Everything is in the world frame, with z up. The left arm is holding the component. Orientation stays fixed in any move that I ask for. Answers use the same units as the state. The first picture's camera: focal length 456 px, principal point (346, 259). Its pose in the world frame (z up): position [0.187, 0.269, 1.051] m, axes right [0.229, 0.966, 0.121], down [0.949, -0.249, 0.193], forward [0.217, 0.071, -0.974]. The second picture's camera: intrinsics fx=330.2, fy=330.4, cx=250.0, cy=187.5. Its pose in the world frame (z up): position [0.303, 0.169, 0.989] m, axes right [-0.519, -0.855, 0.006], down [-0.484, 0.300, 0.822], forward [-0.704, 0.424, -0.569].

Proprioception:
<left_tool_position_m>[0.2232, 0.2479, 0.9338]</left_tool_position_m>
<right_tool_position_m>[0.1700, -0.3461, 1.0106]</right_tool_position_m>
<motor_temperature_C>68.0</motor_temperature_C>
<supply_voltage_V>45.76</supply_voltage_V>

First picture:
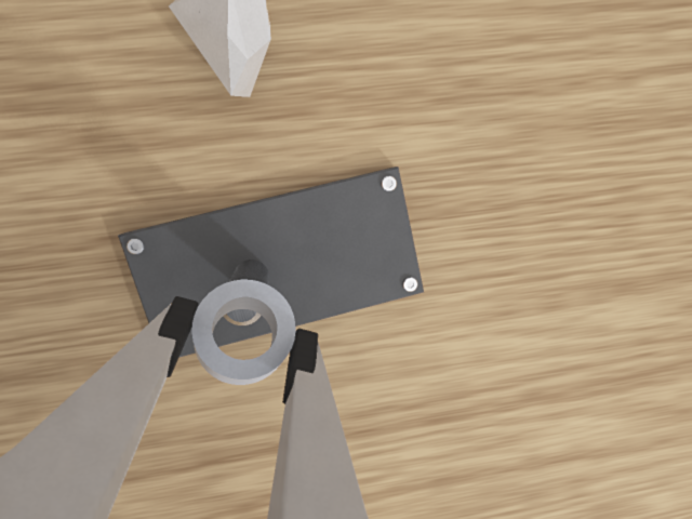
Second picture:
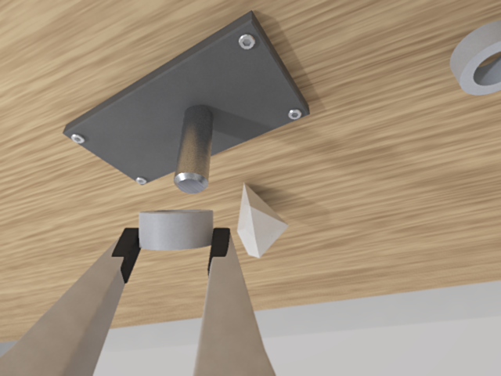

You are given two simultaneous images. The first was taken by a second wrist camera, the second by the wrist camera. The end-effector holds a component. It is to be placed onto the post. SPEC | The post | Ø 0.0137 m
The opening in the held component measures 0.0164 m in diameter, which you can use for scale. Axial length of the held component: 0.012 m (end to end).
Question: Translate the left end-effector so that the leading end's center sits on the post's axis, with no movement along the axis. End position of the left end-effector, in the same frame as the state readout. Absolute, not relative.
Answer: [0.2181, 0.2476, 0.9338]

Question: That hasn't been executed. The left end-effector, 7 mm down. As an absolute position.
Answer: [0.2232, 0.2479, 0.9268]
